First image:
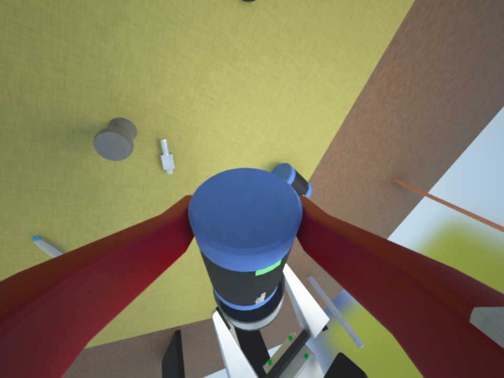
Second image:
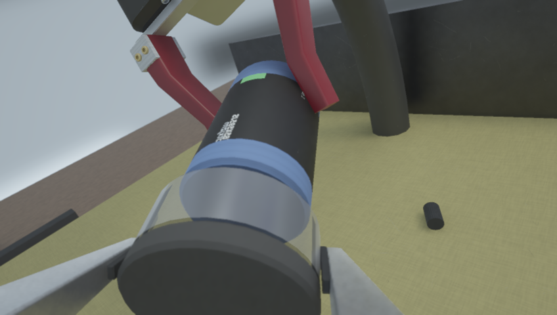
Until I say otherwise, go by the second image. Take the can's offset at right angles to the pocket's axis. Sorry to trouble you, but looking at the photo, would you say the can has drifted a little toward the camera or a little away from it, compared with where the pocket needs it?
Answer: away
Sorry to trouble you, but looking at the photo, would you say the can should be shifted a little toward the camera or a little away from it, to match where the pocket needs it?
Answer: toward
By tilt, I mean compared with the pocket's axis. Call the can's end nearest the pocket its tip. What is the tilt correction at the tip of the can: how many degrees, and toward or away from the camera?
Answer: 4° toward the camera
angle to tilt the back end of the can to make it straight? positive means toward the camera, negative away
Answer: -4°
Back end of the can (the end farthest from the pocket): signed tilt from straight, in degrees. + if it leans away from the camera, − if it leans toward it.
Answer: -4°
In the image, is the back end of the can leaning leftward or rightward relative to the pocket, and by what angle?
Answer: Rightward, 2°
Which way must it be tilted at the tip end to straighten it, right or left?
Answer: right
